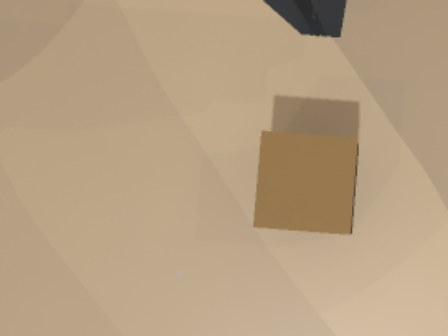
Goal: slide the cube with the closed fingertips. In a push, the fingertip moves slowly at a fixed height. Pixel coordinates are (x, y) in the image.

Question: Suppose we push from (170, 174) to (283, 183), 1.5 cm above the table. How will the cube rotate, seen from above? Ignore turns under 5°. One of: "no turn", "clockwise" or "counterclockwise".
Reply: no turn
